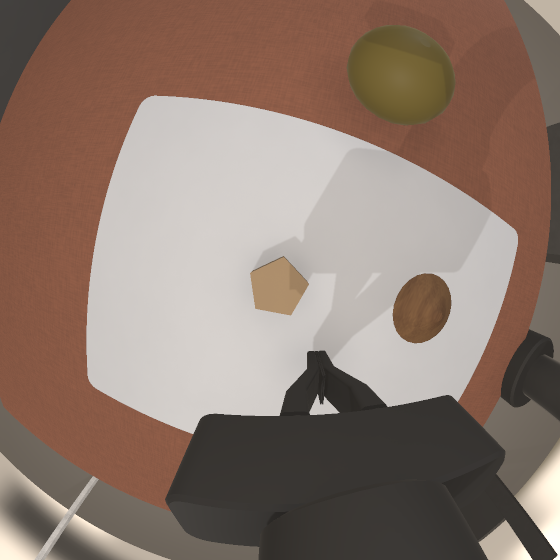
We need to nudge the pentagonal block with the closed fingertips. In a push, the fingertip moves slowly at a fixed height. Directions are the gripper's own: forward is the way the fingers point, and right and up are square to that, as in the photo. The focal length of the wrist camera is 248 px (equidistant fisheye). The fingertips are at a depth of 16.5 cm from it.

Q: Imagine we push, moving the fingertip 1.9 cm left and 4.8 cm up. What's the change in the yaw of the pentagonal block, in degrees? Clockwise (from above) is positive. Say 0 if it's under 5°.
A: 0
